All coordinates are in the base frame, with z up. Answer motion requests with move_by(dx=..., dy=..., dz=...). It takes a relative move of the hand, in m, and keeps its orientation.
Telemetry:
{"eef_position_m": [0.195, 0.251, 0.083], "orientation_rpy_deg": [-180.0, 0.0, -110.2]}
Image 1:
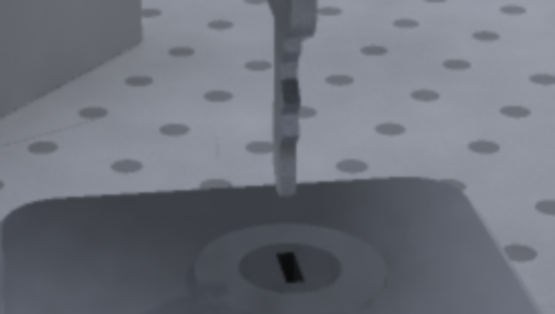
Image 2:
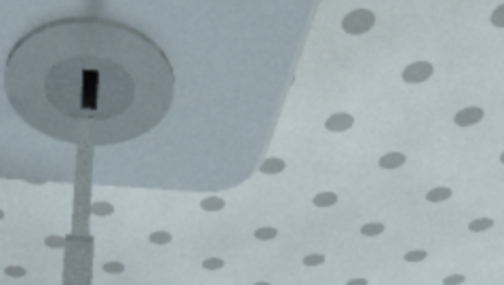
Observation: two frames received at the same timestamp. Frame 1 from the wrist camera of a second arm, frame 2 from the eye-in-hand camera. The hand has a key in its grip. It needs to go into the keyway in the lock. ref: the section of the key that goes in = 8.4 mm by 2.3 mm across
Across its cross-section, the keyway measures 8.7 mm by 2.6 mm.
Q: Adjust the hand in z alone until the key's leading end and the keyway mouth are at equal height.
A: move_by(dx=0.000, dy=0.000, dz=-0.010)
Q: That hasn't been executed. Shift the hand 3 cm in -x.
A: move_by(dx=-0.030, dy=0.000, dz=0.000)
